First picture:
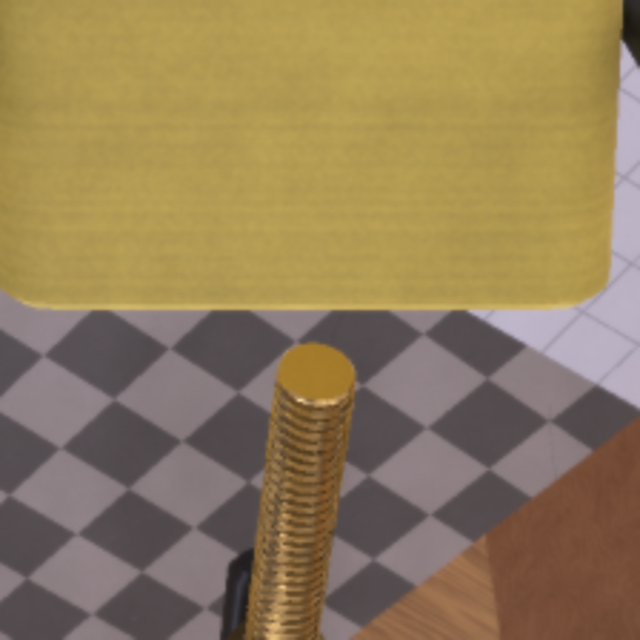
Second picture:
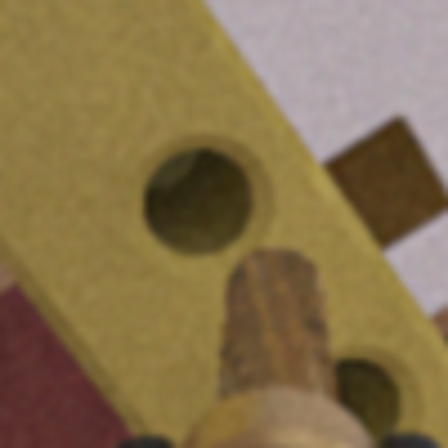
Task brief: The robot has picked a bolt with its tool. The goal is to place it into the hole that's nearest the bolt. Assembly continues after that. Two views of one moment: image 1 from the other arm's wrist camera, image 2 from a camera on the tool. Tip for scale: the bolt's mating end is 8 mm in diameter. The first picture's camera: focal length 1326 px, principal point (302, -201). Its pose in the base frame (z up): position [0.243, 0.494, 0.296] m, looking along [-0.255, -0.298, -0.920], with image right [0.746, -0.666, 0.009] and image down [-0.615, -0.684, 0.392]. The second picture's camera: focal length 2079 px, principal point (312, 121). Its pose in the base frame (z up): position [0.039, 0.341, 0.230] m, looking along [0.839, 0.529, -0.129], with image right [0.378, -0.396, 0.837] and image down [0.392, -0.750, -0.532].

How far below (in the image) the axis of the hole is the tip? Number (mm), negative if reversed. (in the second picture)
4.4
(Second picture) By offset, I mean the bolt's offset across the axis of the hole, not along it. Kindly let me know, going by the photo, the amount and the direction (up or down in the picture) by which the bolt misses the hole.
Down, 4.4 mm
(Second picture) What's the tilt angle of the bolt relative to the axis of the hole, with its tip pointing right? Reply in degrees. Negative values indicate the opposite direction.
11
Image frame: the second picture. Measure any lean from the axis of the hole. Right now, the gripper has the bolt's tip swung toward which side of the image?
Right
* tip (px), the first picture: (316, 371)
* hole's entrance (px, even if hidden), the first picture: (256, 258)
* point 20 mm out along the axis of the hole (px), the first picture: (257, 445)
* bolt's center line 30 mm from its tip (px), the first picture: (287, 594)
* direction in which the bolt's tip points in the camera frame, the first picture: [0.10, -0.93, -0.35]
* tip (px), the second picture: (275, 293)
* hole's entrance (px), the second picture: (201, 207)
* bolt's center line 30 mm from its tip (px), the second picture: (276, 426)
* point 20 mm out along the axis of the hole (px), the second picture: (247, 267)
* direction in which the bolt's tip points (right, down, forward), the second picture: [-0.02, -0.20, 0.98]
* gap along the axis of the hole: 11.5 mm
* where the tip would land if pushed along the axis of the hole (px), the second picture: (247, 257)
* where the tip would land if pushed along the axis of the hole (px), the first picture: (317, 262)
